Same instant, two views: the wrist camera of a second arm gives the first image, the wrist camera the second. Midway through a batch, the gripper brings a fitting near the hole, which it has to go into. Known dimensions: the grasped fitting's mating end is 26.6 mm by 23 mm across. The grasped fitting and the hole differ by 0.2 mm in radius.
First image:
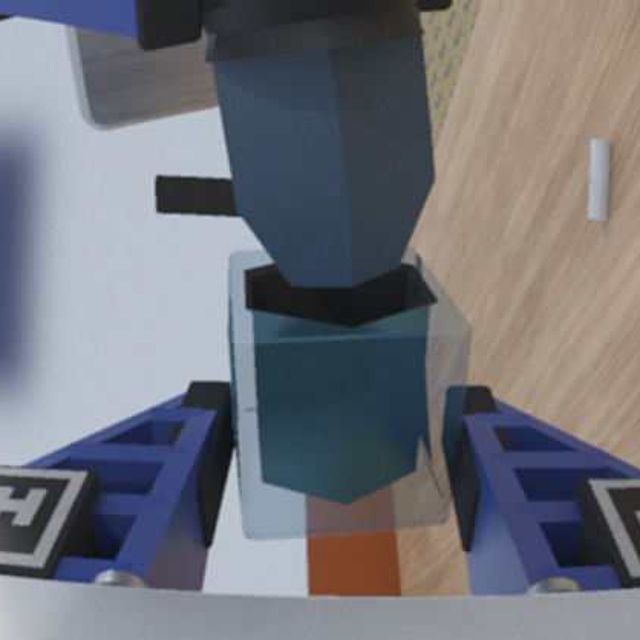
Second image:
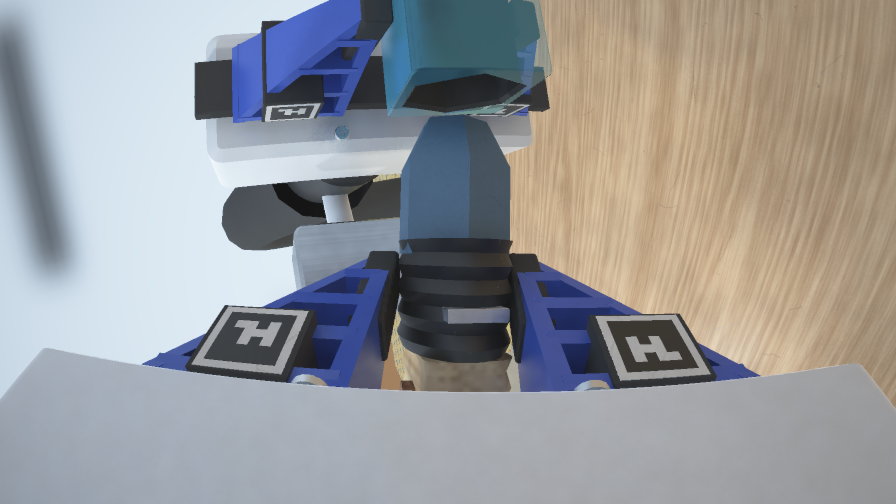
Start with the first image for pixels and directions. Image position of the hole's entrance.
(336,284)
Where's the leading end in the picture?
(340,266)
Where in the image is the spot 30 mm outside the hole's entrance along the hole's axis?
(340,65)
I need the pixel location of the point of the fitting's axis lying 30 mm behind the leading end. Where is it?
(308,28)
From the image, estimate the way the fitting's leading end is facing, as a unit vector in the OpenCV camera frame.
[0.12, 0.86, 0.49]
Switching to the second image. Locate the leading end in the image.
(454,123)
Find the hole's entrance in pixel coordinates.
(463,95)
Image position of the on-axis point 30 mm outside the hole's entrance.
(478,226)
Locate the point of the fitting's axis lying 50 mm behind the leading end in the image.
(451,335)
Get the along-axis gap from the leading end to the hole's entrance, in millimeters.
5.0 mm
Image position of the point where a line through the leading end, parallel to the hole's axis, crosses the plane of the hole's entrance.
(452,104)
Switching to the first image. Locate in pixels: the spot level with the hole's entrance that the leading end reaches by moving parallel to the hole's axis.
(339,302)
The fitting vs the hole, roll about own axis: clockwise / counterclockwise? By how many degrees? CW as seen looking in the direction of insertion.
counterclockwise, 2 degrees
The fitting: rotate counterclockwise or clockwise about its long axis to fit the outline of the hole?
clockwise
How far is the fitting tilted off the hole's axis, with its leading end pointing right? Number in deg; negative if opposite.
+8
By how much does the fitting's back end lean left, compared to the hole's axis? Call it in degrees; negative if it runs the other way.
+8
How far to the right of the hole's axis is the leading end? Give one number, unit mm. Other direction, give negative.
+0.4
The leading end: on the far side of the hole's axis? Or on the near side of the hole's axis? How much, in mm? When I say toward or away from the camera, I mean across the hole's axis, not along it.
near side, 6.8 mm
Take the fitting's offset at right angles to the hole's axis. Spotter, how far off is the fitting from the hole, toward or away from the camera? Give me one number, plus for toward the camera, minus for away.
+6.8 mm
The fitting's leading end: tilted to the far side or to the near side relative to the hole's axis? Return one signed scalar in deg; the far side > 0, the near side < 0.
0
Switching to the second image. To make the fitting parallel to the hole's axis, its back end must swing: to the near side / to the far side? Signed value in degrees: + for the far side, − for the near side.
+4
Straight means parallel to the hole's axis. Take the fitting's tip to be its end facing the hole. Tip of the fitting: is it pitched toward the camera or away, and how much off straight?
Away, 4°
